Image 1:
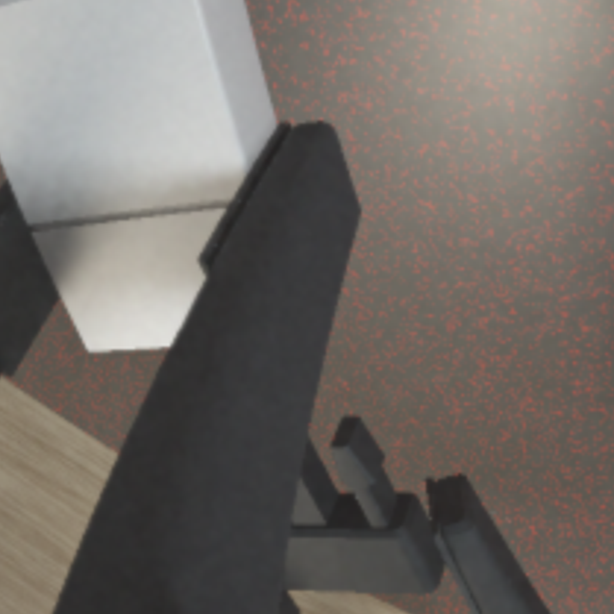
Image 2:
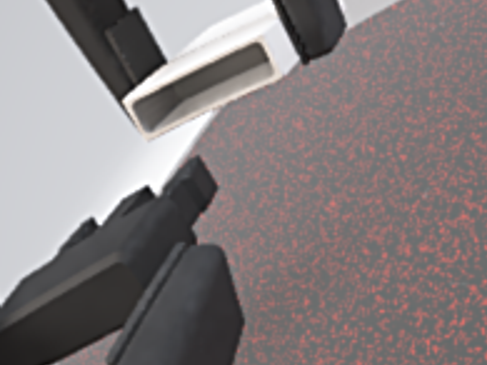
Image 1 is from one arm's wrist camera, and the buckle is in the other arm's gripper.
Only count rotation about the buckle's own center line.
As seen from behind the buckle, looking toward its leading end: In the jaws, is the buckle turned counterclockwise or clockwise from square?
Counterclockwise
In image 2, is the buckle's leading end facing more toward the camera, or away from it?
Away
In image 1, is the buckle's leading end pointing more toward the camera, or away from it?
Toward
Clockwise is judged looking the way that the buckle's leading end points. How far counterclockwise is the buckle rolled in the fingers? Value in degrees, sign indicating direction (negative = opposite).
19
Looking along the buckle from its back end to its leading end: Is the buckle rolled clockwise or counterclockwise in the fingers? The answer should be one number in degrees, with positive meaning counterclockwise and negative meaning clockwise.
19
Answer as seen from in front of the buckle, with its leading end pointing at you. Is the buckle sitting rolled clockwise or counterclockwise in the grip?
Clockwise
